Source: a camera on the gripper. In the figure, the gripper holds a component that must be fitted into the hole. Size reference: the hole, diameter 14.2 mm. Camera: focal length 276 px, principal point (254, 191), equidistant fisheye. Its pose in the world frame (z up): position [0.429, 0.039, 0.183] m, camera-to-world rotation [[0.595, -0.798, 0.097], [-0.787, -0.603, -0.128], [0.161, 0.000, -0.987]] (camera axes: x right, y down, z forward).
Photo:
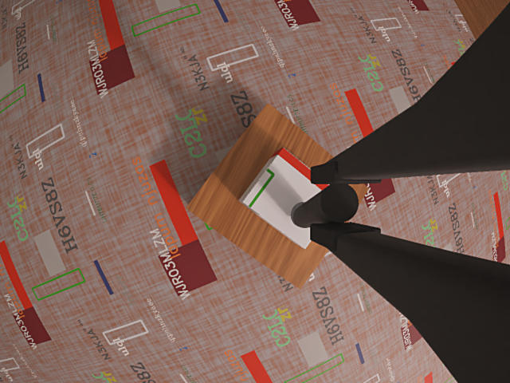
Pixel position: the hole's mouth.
(302, 214)
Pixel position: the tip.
(304, 216)
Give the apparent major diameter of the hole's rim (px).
26 px
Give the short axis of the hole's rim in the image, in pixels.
24 px
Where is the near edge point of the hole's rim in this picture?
(291, 211)
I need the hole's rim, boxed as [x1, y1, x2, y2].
[290, 201, 314, 227]
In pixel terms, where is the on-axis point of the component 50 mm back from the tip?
(327, 207)
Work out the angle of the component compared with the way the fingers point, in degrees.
13°
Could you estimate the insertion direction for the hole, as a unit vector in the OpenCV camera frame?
[-0.16, 0.00, 0.99]
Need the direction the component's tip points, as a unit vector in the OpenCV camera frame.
[0.01, 0.16, 0.99]
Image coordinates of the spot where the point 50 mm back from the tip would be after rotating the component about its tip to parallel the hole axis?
(349, 228)
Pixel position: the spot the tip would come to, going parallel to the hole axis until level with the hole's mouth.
(301, 215)
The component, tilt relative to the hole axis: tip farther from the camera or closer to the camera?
farther
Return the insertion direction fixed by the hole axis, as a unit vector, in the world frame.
[0.00, 0.00, -1.00]
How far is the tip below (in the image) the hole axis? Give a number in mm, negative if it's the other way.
+0.8
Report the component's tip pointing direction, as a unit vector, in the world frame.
[-0.02, -0.23, -0.97]
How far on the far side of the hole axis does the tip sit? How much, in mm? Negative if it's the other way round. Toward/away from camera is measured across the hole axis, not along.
-0.4
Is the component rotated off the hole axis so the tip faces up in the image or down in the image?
down
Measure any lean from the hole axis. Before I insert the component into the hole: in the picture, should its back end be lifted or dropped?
Dropped
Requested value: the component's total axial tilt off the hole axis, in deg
13°
